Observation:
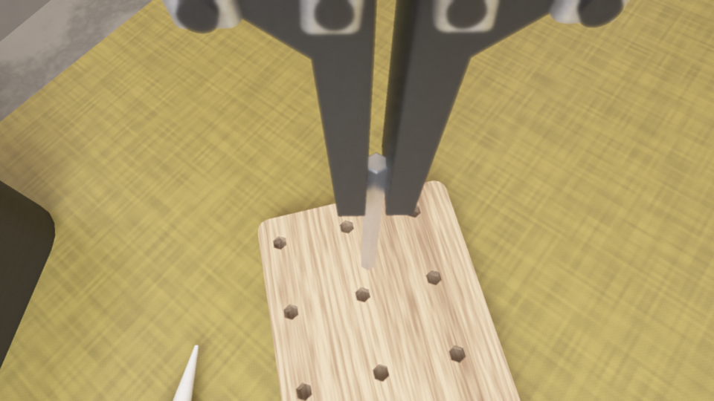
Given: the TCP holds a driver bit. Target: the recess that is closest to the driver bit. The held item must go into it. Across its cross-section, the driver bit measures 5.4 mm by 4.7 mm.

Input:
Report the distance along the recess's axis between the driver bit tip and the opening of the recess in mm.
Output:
Unclear from nearly end-on: about 3 to 22 mm. A side view would help.
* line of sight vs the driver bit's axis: 18°
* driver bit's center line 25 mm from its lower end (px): (369, 237)
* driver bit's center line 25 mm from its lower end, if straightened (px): (363, 237)
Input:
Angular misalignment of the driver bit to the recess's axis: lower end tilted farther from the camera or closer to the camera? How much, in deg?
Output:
1° farther
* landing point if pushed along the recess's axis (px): (370, 278)
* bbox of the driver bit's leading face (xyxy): [361, 256, 374, 270]
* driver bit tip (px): (367, 263)
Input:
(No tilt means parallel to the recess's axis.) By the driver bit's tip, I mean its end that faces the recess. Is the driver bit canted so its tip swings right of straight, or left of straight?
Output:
Left
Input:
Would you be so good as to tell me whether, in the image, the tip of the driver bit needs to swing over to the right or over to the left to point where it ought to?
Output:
It needs to swing 5° over to the right.
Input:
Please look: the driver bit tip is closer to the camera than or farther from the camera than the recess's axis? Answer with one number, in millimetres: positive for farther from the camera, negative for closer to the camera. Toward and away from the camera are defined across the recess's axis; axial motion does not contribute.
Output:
5.3
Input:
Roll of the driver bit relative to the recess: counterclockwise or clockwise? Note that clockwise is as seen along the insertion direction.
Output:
clockwise
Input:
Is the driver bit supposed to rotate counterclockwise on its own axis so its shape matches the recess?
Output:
yes
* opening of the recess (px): (362, 294)
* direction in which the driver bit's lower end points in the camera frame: [-0.01, 0.43, 0.90]
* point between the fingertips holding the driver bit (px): (373, 178)
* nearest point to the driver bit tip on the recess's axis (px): (359, 280)
